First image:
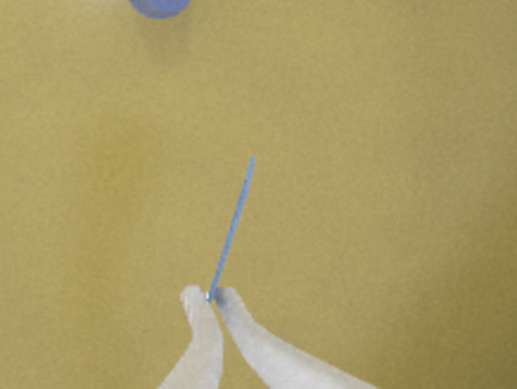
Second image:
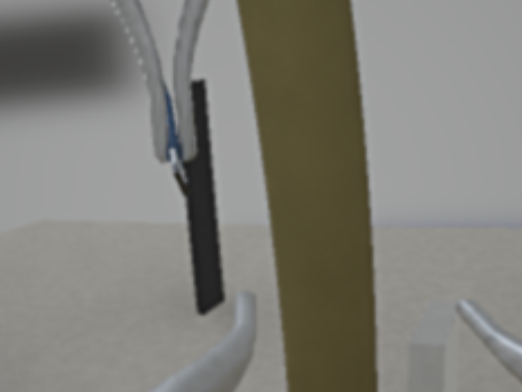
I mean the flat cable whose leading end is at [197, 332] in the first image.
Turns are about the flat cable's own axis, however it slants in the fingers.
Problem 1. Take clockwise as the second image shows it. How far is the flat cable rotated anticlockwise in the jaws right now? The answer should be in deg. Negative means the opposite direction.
17

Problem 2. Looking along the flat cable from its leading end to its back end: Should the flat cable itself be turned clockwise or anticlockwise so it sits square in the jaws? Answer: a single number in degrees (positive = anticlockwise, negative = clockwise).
-17

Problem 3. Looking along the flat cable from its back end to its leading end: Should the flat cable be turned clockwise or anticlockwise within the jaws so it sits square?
anticlockwise
